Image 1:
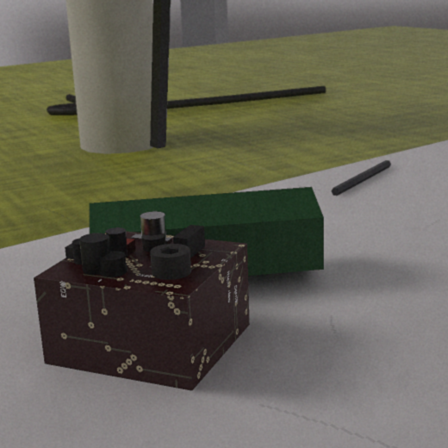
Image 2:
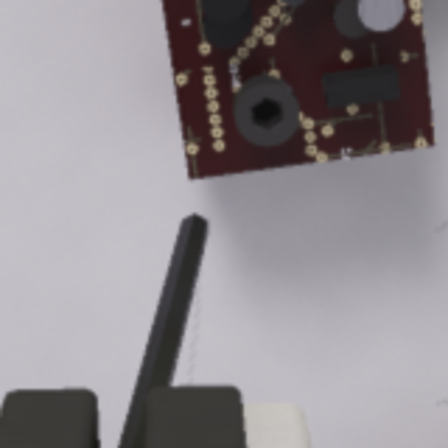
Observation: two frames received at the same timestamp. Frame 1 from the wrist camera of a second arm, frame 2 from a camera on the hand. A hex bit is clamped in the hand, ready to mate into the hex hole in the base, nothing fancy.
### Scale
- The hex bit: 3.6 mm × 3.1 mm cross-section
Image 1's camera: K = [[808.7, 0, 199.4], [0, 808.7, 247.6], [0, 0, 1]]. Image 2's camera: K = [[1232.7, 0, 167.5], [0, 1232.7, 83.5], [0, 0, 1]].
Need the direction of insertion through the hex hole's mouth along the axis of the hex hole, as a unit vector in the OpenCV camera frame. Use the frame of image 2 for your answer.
[0.01, -0.24, 0.97]
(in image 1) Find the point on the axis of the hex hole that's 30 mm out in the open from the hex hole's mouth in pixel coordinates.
(161, 119)
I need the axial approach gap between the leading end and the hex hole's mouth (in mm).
27.0
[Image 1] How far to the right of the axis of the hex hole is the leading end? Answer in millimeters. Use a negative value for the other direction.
-1.1
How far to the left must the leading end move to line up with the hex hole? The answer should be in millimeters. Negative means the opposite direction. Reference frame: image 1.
-1.1
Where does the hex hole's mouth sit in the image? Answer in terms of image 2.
(267, 115)
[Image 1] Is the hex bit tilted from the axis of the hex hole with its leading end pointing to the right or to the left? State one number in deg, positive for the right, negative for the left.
-5.0
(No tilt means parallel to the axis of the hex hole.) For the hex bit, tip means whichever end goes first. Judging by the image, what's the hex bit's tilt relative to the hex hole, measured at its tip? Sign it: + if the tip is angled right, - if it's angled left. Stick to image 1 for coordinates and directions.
-5.0°
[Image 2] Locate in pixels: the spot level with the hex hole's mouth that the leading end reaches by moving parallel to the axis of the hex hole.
(192, 157)
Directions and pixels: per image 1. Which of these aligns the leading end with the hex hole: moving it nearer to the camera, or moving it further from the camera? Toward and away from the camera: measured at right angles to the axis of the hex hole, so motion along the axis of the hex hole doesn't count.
Further
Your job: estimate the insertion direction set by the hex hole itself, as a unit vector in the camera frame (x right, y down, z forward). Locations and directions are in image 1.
[0.05, 0.94, 0.34]
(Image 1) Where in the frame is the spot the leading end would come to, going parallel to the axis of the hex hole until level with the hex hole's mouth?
(166, 269)
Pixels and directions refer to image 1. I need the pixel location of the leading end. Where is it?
(158, 145)
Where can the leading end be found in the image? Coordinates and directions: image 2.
(195, 224)
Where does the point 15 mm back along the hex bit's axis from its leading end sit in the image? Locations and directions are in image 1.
(160, 74)
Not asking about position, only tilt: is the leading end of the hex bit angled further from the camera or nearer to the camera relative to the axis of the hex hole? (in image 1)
Further
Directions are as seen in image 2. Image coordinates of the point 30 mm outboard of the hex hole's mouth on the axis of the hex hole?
(285, 183)
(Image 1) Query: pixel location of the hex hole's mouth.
(170, 250)
